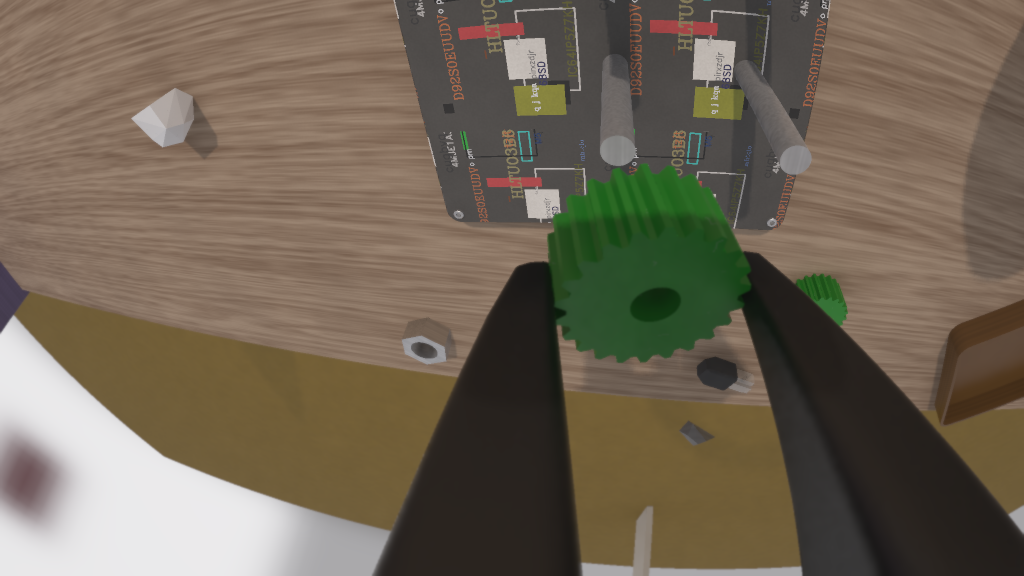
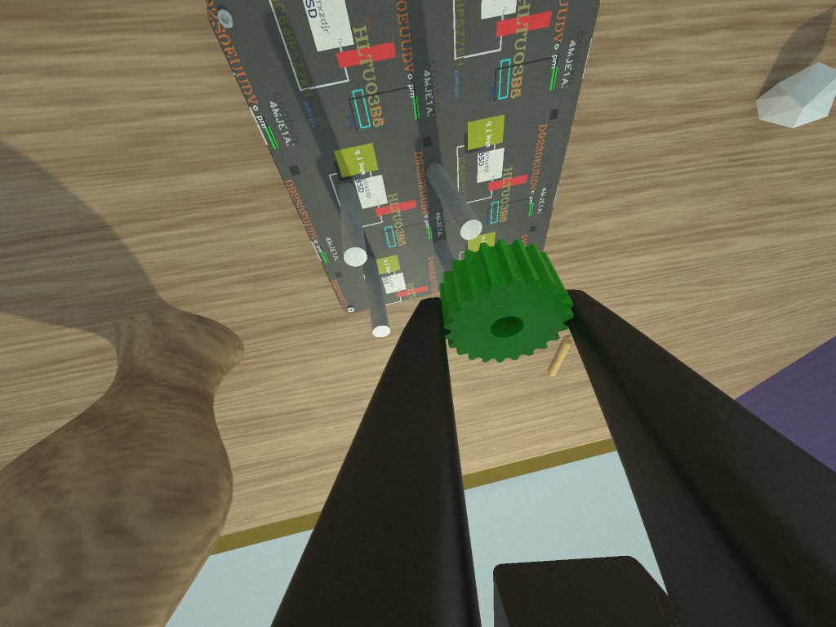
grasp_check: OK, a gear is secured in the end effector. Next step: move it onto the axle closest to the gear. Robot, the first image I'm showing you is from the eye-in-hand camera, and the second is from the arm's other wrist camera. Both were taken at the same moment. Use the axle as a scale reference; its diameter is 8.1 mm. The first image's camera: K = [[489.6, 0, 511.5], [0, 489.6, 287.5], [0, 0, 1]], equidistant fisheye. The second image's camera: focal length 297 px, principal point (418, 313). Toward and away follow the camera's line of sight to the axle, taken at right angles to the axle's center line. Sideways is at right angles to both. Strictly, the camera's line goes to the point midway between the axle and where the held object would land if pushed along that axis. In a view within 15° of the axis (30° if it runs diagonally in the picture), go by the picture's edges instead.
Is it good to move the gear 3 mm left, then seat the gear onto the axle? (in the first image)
No. Tilt the gear's rear end 11° left, pivoting on its leading end. Then make that move, and guide it straight on.
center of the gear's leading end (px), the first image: (636, 239)
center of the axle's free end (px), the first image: (617, 151)
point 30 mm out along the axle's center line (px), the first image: (618, 237)
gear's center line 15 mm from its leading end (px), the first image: (654, 302)
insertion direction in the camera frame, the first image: [0.16, -0.73, 0.66]
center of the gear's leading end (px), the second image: (494, 286)
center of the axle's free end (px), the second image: (471, 230)
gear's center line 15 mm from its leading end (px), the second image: (506, 325)
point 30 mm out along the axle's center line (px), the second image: (505, 283)
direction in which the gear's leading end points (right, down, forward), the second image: [-0.02, -0.73, 0.68]
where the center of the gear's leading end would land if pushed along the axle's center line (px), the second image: (462, 231)
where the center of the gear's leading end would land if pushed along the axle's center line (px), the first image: (632, 151)
